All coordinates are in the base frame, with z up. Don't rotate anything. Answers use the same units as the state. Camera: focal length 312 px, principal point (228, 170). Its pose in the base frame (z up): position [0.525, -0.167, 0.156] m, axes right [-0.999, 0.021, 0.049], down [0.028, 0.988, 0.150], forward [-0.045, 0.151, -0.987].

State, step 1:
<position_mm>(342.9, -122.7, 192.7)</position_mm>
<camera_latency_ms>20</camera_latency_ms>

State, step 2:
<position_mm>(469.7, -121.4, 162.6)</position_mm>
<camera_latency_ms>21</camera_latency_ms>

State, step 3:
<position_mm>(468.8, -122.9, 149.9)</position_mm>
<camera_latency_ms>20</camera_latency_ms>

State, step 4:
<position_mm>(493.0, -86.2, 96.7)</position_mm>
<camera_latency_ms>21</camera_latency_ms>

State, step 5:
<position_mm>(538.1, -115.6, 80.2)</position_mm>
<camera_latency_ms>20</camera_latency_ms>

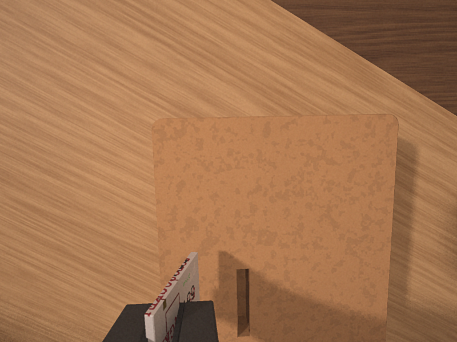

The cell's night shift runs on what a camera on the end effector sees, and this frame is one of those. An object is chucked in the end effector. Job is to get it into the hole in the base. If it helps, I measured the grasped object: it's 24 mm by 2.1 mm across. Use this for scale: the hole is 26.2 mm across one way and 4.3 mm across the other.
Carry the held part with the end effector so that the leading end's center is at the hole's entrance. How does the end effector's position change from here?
(-15.8, 12.7, -9.9)
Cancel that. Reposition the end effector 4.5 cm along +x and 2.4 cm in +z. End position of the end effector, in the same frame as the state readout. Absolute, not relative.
(583.1, -115.6, 104.2)
